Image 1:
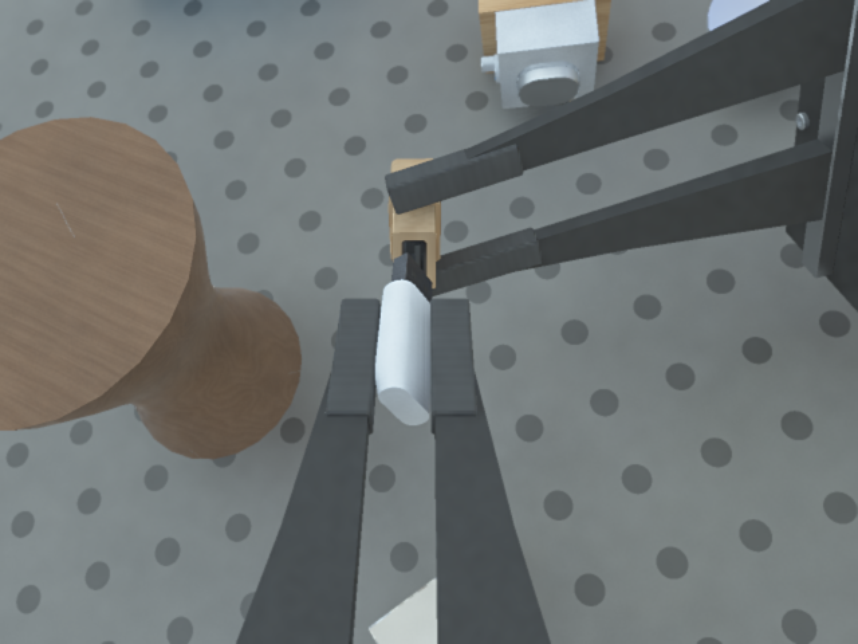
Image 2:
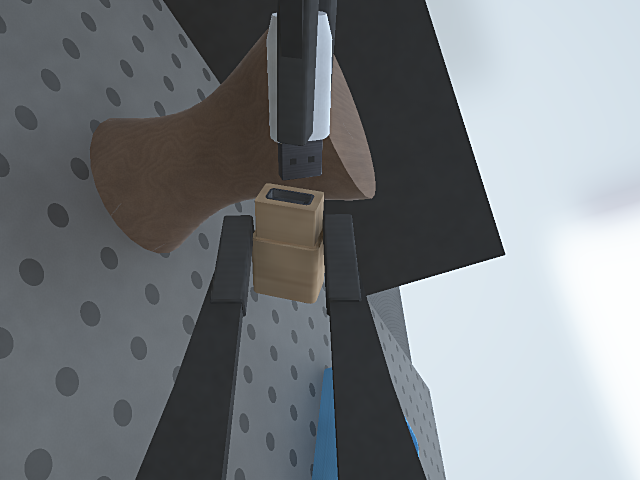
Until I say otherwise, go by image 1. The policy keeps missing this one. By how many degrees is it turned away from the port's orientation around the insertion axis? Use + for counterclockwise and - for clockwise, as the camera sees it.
32°

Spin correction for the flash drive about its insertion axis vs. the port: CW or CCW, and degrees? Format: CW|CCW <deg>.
CW 32

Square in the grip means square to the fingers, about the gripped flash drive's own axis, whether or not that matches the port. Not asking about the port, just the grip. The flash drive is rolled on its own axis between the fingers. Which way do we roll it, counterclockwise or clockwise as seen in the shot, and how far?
Clockwise, 32°

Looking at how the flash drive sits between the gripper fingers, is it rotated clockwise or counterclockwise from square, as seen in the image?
Counterclockwise

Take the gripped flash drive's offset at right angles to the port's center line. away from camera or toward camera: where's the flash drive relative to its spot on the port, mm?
toward camera, 3.0 mm

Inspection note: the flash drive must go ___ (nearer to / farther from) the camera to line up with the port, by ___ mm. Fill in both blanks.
Farther from, 3.0 mm

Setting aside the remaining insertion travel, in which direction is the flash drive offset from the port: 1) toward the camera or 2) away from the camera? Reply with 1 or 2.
1

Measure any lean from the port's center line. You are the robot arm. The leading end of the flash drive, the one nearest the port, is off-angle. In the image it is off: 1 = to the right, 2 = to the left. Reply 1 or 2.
1

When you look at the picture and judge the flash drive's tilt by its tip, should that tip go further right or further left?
The tip should go further left.

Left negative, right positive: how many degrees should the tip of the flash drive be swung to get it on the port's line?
-2°

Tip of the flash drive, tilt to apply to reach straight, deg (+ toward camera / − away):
-2°
